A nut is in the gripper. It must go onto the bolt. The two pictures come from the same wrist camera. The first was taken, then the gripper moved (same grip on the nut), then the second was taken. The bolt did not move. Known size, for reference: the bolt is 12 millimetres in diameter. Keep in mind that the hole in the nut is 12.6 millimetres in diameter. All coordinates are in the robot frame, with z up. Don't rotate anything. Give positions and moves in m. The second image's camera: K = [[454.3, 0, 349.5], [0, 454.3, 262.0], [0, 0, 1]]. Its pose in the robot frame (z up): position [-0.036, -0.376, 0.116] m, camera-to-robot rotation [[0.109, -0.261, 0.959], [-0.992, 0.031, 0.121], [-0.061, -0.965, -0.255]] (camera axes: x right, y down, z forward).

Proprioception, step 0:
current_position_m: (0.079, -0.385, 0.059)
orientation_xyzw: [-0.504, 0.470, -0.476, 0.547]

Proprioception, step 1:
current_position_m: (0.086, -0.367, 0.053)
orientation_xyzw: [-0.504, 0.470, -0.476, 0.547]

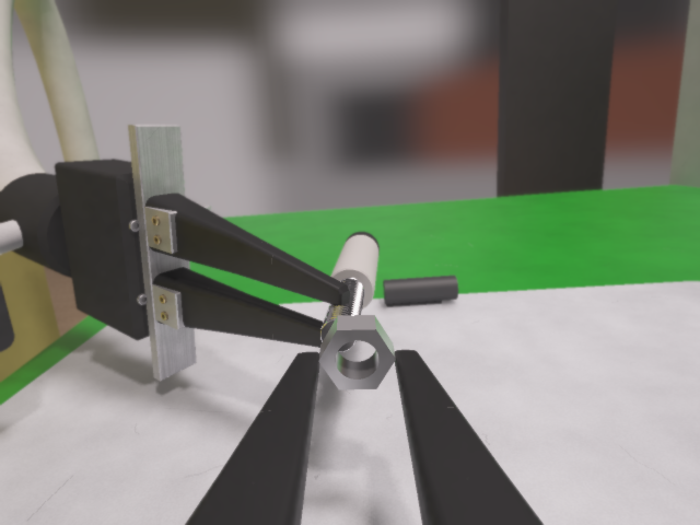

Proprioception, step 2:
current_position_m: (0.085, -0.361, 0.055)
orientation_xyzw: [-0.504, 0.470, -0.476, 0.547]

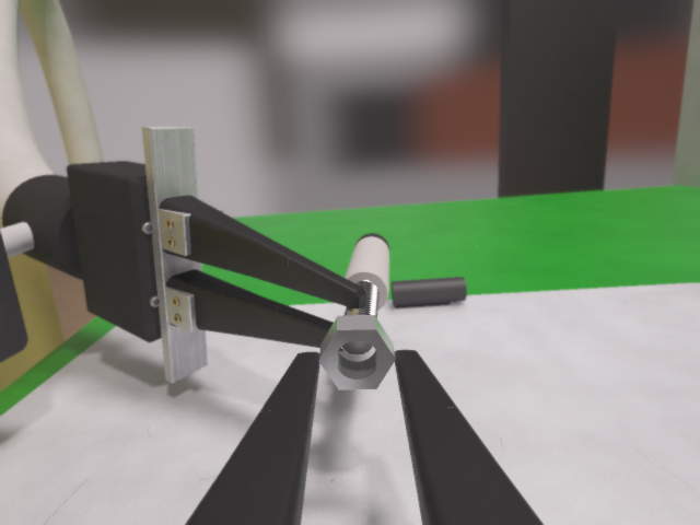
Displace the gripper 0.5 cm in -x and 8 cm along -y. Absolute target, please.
(0.080, -0.441, 0.055)

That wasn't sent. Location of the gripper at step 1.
(0.086, -0.367, 0.053)
